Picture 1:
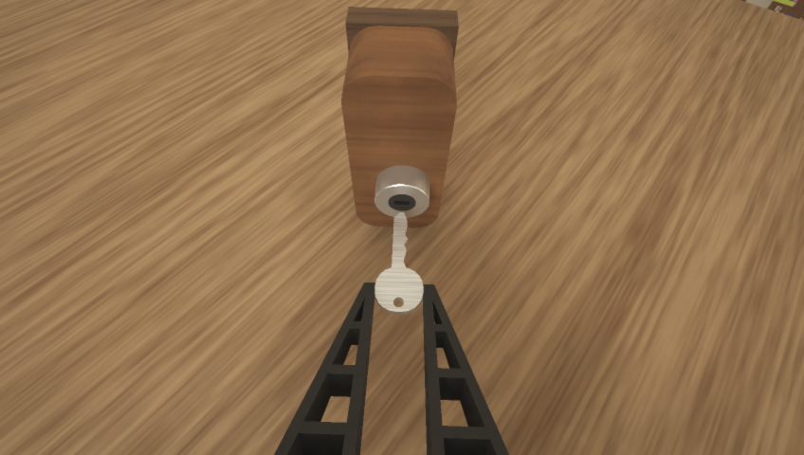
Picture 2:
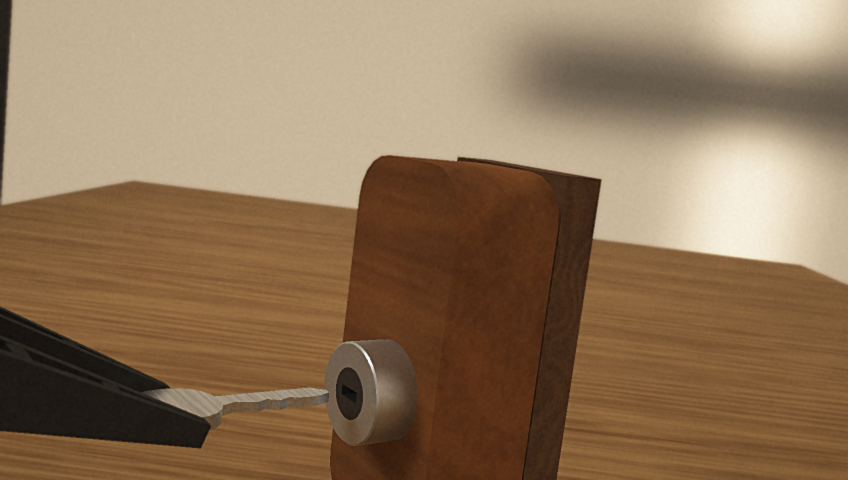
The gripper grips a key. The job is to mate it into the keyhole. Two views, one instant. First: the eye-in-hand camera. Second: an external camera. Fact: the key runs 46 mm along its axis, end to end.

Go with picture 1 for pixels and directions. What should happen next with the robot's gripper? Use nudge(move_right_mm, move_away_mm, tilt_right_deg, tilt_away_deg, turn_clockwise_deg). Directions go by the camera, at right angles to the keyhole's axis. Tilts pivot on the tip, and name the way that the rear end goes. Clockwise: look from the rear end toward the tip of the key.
nudge(0.0, 0.0, 0, 0, 0)
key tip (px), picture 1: (401, 213)
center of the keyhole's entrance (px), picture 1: (402, 202)
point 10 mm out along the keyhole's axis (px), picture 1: (401, 221)
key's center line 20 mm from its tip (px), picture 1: (400, 253)
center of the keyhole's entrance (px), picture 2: (349, 393)
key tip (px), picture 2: (326, 395)
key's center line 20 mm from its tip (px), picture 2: (247, 403)
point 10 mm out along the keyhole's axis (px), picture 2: (312, 397)
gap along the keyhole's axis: 6.1 mm
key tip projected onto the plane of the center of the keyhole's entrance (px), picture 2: (349, 393)
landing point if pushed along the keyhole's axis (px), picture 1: (402, 202)
